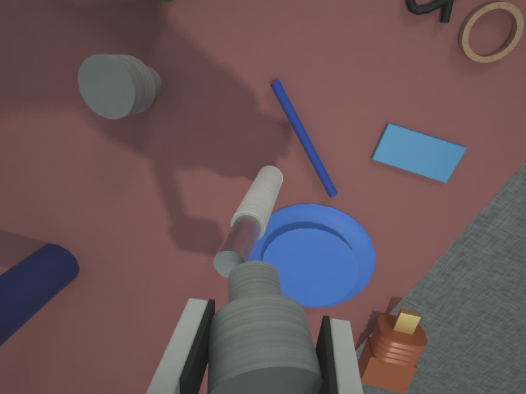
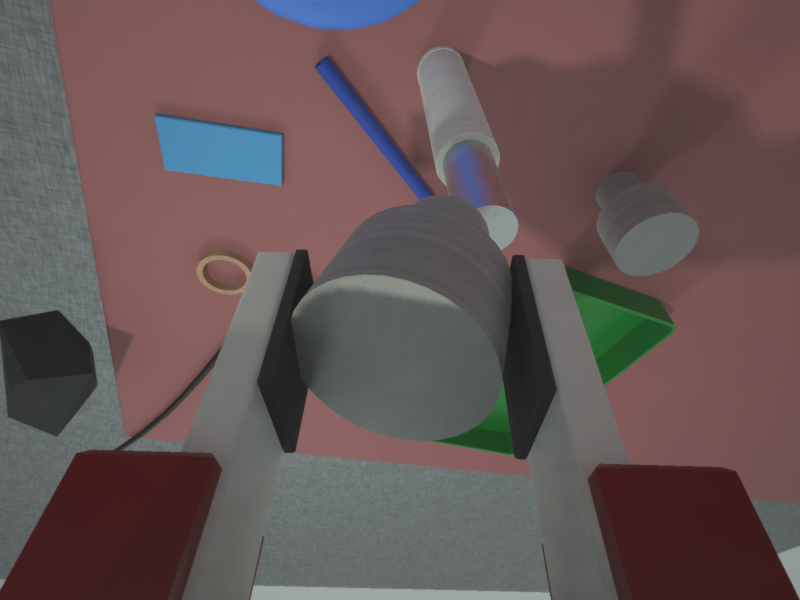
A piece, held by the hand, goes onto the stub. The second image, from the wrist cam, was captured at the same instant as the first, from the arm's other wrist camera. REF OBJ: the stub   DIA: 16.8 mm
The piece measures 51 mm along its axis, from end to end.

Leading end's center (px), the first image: (253, 278)
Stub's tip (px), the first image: (229, 265)
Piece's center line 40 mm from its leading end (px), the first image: (263, 364)
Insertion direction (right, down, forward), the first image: [0.17, -0.41, 0.89]
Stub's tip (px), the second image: (487, 231)
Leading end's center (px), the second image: (444, 236)
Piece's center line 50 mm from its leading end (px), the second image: (390, 365)
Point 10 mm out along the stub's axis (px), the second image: (494, 254)
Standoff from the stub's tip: 4 mm
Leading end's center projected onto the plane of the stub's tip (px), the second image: (442, 227)
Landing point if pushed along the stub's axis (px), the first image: (254, 272)

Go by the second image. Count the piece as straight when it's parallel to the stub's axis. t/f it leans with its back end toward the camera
true

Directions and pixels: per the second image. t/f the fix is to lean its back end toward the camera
false

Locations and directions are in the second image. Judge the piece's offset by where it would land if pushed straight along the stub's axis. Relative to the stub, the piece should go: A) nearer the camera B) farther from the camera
B

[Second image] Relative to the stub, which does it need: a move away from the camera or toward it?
away

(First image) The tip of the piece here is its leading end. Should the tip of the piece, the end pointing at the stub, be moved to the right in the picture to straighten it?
Yes

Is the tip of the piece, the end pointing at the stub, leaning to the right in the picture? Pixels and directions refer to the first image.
No
